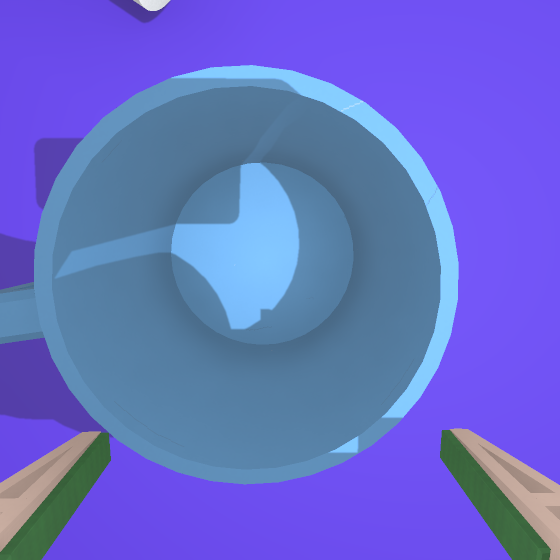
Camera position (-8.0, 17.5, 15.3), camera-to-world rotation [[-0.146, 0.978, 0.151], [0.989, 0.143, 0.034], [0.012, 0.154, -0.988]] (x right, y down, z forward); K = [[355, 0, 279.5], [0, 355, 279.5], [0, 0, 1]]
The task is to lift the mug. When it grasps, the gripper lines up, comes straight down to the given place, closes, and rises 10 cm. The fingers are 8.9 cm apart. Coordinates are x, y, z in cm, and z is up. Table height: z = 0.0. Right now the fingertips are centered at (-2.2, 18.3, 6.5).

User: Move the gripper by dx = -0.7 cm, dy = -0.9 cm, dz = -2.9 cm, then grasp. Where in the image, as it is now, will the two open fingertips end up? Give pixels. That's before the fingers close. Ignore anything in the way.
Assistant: (125, 372) and (382, 371)

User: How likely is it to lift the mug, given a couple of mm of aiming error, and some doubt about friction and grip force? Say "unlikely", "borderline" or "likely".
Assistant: unlikely
